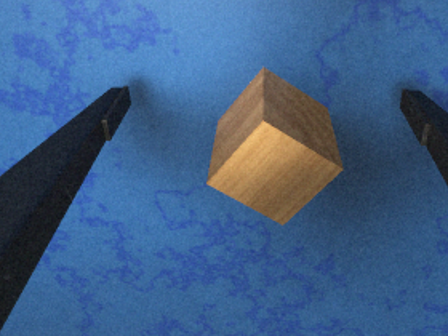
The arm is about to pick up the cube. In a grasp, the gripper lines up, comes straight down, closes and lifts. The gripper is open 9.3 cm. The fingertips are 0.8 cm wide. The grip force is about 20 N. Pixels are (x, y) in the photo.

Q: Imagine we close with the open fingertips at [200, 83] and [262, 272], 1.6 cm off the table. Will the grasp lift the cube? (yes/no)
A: no
